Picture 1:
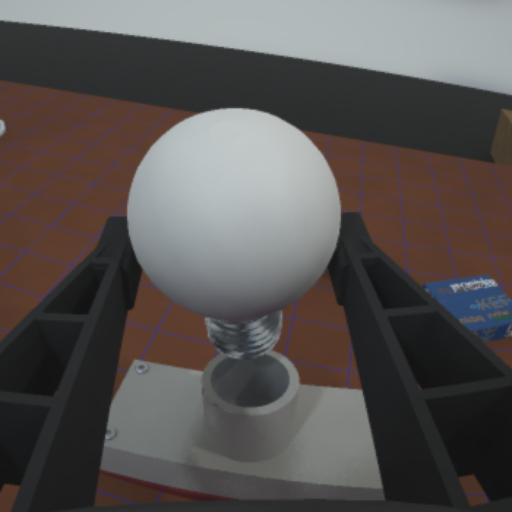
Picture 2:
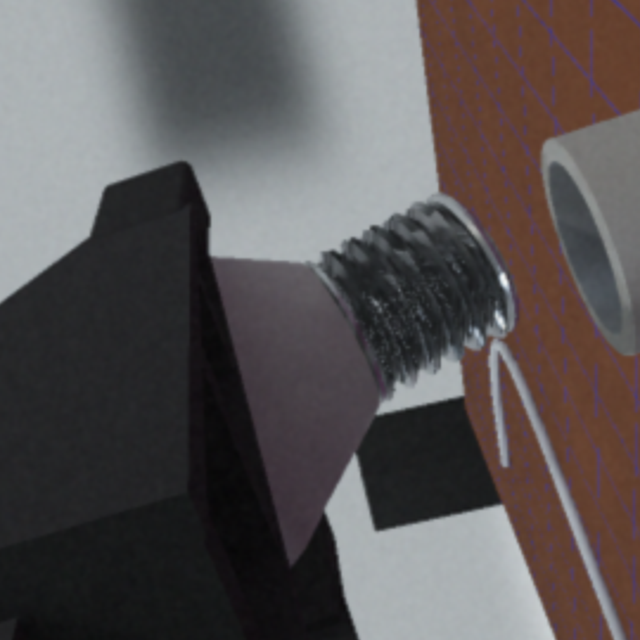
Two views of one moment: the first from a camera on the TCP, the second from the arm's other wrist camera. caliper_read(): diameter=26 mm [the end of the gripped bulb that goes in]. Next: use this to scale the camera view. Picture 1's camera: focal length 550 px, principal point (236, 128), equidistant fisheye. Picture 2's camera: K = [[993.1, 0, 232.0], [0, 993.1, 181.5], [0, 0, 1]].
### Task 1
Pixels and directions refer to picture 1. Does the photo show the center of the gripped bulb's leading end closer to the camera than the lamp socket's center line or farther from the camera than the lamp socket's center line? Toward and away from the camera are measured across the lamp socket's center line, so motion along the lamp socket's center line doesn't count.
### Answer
Farther
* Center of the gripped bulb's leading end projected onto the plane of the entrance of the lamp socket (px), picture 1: (244, 360)

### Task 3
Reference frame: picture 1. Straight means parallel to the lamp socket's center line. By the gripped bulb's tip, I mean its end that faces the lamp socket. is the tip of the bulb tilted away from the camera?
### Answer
yes
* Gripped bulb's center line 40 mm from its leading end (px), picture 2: (258, 377)
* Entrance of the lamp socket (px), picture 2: (583, 247)

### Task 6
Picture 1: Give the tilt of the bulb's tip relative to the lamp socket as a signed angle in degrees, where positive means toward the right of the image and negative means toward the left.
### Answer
+2°

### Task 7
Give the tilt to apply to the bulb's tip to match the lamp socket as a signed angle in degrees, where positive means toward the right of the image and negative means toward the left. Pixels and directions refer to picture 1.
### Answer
-2°
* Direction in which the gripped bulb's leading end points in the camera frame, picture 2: [0.88, -0.45, 0.16]
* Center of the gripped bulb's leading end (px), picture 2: (474, 259)
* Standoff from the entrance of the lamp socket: 15 mm

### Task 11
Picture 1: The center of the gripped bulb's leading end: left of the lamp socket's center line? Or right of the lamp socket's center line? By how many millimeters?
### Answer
Left, 2 mm

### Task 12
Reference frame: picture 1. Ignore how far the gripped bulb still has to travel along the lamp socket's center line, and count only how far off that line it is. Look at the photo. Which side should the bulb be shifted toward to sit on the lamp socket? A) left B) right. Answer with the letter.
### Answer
B
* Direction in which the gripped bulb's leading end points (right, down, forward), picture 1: [0.06, 0.79, 0.61]
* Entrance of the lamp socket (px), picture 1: (250, 378)
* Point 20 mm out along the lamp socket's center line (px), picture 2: (455, 287)
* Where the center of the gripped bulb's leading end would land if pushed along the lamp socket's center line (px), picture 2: (564, 231)
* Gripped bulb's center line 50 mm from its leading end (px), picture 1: (236, 236)
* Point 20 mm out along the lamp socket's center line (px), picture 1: (250, 337)
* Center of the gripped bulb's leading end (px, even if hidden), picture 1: (244, 330)

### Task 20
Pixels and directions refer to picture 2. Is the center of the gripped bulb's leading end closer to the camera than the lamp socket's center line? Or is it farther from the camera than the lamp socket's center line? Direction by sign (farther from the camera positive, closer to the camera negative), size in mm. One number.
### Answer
9

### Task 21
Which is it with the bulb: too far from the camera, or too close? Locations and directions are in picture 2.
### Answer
Too far from the camera, 9 mm.

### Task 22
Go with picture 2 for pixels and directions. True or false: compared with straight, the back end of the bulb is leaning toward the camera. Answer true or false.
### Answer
true

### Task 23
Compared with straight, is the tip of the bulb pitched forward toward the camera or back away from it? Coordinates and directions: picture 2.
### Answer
The tip is pitched back away from the camera.
